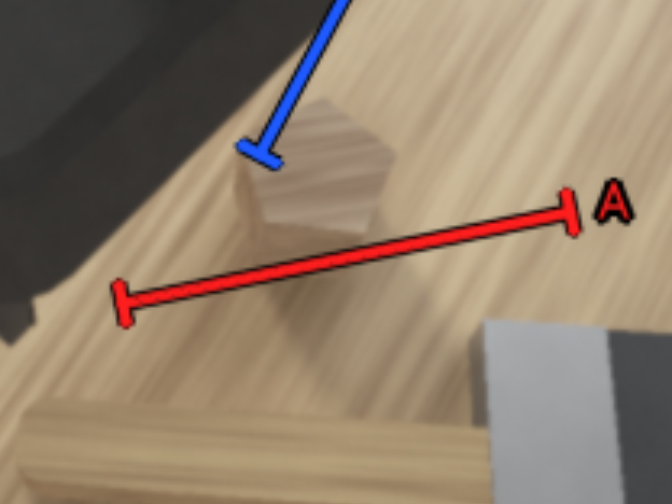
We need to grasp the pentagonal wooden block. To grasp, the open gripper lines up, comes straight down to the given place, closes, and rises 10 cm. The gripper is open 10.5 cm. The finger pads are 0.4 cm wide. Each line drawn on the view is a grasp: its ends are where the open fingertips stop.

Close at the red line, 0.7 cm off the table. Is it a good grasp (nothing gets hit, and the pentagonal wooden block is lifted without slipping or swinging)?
No
